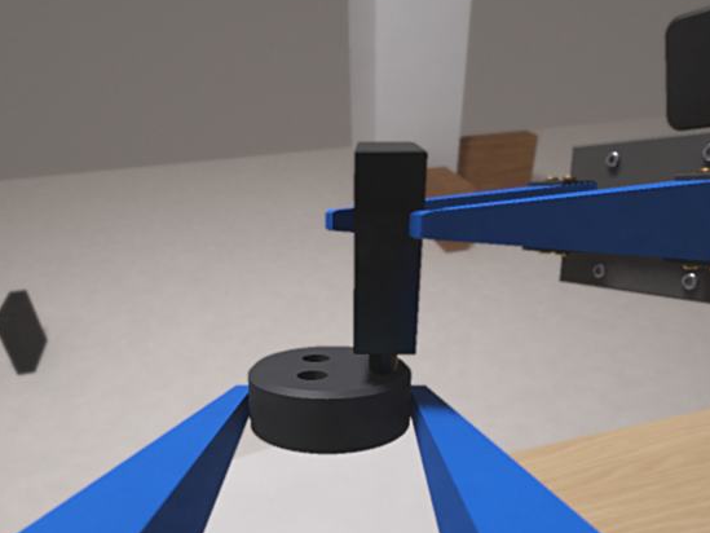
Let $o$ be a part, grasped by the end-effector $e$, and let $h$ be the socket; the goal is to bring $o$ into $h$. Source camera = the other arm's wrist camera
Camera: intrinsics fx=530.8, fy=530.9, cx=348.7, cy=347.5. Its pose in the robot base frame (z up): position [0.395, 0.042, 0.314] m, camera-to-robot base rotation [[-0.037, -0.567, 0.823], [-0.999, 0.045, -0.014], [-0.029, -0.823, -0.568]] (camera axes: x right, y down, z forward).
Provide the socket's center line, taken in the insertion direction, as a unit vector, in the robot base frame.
[-0.33, 0.04, -0.94]

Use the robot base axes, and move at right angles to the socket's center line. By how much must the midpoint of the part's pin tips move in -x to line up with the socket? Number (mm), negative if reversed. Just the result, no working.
2

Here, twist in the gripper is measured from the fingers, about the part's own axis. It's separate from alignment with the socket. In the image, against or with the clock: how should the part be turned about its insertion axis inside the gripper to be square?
against the clock

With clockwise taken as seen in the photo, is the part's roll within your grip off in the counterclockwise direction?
No

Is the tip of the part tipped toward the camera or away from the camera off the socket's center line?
away

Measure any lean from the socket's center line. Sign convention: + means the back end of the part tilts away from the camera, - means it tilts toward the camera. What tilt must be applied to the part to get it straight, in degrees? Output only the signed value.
+9

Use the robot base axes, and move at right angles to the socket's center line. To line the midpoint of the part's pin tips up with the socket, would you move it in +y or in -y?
+y

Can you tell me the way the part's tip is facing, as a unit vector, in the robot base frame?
[-0.18, 0.04, -0.98]

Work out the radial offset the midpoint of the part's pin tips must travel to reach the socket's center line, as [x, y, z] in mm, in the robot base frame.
[-2.0, 19.0, 1.5]

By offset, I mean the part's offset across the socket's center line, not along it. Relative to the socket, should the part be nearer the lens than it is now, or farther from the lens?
Nearer

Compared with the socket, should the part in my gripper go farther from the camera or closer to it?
It should go closer to the camera.

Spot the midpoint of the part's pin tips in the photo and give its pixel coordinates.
x=382, y=356

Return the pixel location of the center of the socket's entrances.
x=314, y=366

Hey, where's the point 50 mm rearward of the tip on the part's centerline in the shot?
x=387, y=170

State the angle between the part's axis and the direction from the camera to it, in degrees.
65°

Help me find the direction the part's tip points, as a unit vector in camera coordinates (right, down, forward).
[0.00, 0.91, 0.41]

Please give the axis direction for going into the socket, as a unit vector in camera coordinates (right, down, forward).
[0.00, 0.97, 0.26]

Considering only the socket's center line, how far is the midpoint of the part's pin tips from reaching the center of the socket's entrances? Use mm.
2 mm

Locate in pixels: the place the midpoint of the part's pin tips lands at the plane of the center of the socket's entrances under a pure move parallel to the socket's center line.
x=381, y=363

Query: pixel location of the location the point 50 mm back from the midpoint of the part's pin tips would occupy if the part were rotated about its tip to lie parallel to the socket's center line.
x=385, y=169
